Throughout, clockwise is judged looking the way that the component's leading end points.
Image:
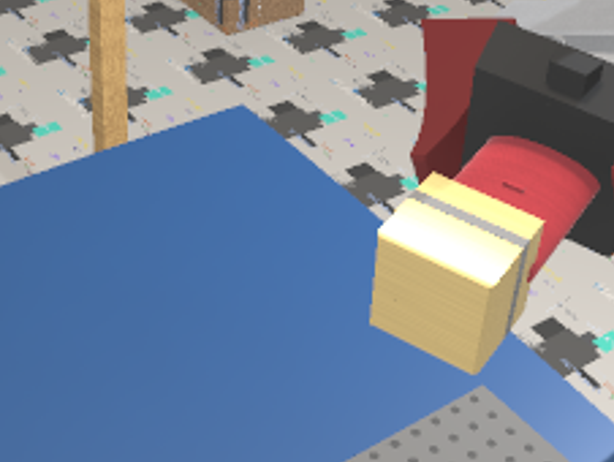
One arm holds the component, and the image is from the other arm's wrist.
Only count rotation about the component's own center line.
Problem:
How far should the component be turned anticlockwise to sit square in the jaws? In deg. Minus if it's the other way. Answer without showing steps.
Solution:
-24
